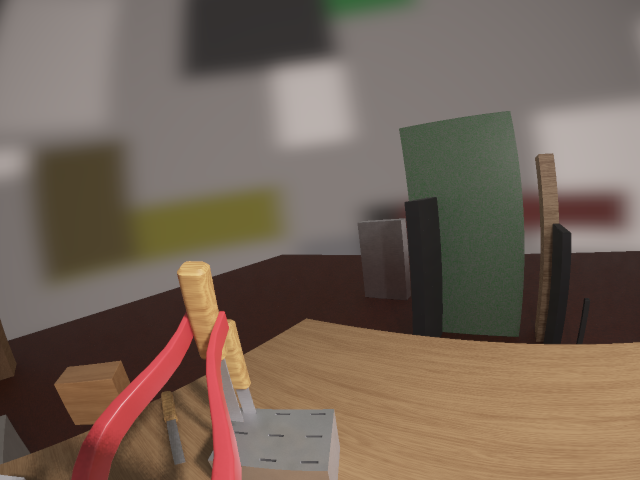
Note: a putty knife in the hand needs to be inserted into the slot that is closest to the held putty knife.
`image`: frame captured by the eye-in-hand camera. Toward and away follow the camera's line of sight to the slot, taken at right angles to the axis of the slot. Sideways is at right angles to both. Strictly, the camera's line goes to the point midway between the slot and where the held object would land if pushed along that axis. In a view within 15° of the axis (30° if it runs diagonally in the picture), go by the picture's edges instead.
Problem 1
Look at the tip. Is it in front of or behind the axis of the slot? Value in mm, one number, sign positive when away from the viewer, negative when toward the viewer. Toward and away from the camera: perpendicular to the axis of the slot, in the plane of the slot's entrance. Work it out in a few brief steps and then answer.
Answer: Tip at (236,420), slot at (240,432)
Gap along the axis ≈ 17.4 mm
Pushed straight in, it lands at (242,436)
Its miss has a component of 4.1 px toward the viewer
Scale that way ≈ 0.83 px/mm
Offset = 4.1 / 0.83 = 4.9 mm
So: -4.9

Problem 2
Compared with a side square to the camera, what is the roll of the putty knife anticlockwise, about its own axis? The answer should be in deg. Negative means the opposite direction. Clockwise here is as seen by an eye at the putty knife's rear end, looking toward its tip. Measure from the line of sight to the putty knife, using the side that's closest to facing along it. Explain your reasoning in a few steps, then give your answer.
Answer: Across its tip, its midline runs from (229,420) to (243,421)
Square to the camera, that would run from (229,422) to (243,418)
So it's rolled about 28° clockwise
So: -28

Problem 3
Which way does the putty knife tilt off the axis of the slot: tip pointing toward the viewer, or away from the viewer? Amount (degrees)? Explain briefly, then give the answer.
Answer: If it were straight, the putty knife would be seen about 51° from end-on
It's seen about 33° from end-on
Its rear end leans 51 - 33 = 18° toward the viewer, so its tip points away from the viewer
So: away, 18 deg

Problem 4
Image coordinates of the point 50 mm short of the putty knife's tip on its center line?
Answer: (222,379)

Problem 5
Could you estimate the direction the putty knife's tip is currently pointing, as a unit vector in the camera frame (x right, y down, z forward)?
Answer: [-0.01, 0.92, 0.39]

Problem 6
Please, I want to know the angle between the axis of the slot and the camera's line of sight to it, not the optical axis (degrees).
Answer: 48 deg

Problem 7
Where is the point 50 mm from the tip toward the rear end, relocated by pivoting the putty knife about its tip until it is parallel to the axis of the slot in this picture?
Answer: (217,366)
